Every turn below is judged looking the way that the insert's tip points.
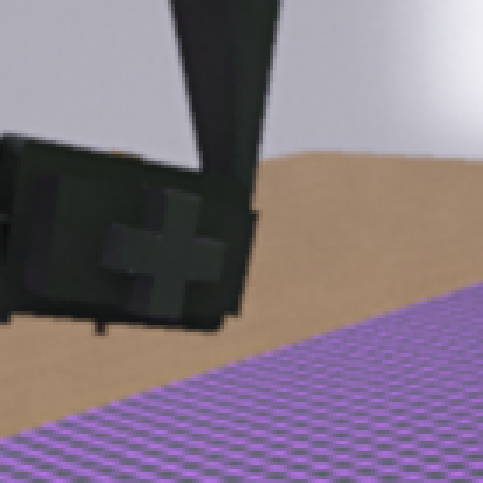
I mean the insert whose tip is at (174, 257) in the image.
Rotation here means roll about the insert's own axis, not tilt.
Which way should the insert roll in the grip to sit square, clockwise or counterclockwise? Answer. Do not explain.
Clockwise
